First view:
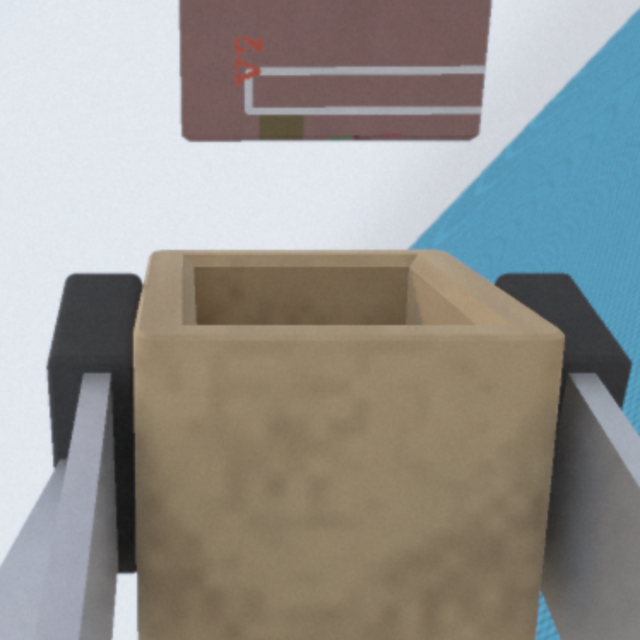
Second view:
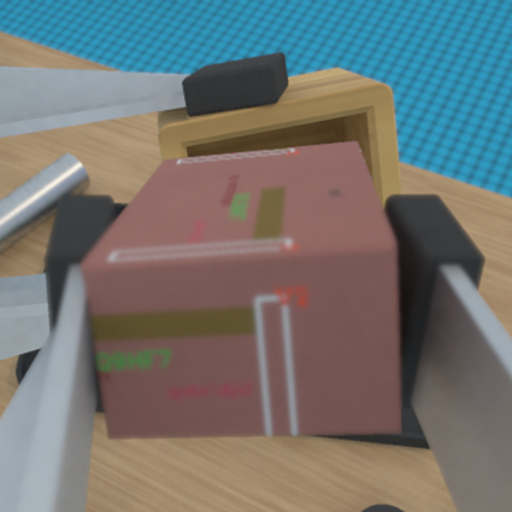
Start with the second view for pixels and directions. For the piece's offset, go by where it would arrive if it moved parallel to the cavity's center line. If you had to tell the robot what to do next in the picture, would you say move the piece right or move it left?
I'd say move it right.
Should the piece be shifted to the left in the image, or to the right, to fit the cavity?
It should be shifted to the right.
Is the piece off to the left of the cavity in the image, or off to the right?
It's off to the left.
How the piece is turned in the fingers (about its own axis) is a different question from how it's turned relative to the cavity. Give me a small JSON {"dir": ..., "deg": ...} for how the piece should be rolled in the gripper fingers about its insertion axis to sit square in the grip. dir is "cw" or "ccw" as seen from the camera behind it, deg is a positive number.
{"dir": "cw", "deg": 7}
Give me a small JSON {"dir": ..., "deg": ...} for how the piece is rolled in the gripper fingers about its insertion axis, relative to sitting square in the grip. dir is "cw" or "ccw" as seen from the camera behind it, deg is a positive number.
{"dir": "ccw", "deg": 7}
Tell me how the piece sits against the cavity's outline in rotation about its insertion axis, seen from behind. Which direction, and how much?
Clockwise, 4 degrees
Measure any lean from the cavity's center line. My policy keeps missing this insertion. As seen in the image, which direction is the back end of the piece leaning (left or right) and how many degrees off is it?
Left, 10 degrees
